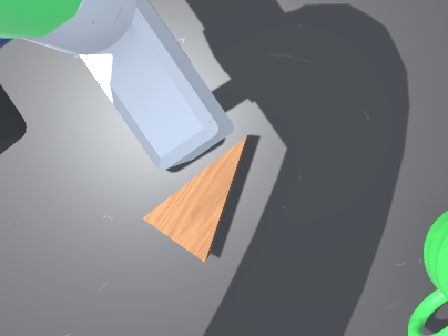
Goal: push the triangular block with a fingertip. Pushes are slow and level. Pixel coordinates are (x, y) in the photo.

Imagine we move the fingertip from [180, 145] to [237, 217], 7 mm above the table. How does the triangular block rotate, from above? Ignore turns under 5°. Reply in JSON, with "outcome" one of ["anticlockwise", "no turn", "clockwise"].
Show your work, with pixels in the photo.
In the photo, it goes mostly down.
The center of mass is at [201, 202].
The push's line passes right of the center of mass.
Pushing down, right of the center of mass, turns it clockwise.
Answer: {"outcome": "clockwise"}
